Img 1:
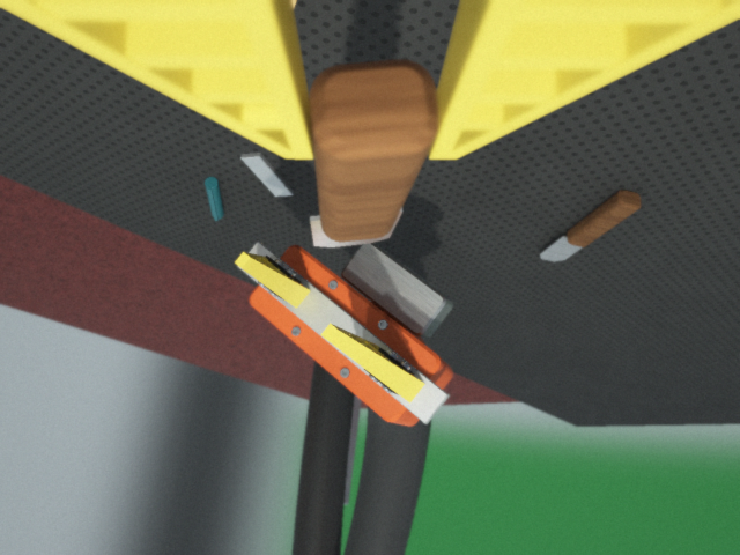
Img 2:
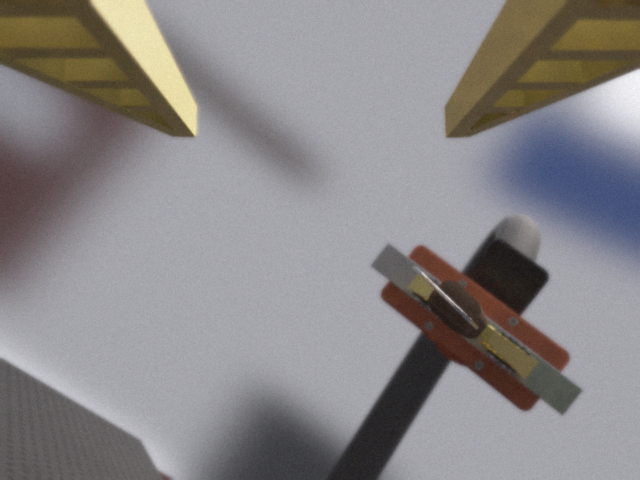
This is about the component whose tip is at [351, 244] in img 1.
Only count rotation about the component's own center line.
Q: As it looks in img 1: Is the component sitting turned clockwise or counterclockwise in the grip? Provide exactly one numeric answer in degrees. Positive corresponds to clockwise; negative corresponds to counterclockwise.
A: -7

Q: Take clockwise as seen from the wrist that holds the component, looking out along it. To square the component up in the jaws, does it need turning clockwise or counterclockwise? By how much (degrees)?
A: clockwise, 7°

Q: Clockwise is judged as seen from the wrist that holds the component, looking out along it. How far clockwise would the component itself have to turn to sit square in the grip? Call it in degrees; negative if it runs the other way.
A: 7

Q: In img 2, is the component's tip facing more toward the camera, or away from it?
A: toward
